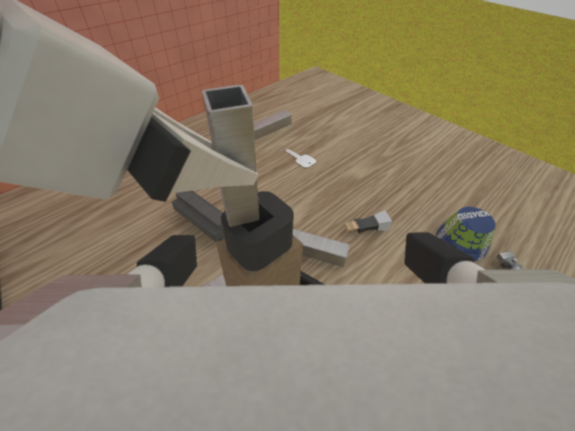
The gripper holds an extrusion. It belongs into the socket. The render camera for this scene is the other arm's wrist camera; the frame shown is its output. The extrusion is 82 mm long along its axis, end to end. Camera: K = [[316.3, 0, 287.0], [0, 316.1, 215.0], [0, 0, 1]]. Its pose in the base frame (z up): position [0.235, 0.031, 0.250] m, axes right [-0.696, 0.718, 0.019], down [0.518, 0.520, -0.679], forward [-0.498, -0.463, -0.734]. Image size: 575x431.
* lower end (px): [241, 212]
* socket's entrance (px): [252, 215]
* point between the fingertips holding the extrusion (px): [242, 168]
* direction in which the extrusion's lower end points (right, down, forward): [-0.03, 0.64, 0.77]
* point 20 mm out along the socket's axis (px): [250, 194]
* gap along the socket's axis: 7.5 mm
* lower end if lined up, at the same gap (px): [251, 207]
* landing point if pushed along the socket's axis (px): [242, 219]

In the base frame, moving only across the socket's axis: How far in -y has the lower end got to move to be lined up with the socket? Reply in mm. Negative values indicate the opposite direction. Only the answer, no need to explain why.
-1.9

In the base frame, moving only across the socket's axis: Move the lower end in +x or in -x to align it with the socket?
-x

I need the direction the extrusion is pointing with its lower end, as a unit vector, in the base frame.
[-0.03, -0.04, -1.00]

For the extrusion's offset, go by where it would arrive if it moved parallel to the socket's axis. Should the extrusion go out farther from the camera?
Yes

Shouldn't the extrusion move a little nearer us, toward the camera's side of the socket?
No

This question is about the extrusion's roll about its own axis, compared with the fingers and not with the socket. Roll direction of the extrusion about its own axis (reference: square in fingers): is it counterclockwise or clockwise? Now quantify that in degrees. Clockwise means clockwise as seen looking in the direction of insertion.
clockwise, 22.0°

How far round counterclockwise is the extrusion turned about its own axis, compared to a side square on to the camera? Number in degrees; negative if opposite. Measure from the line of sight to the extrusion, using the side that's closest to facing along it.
8.0

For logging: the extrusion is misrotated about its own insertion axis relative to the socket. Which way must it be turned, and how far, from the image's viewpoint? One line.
counterclockwise 23.0 degrees

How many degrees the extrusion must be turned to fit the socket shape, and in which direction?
23.0° counterclockwise

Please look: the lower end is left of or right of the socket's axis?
left

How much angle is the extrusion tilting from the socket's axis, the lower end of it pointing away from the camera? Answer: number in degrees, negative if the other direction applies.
2.9

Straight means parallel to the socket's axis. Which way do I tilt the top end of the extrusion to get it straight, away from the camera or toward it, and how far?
Away from the camera, 2.9 degrees
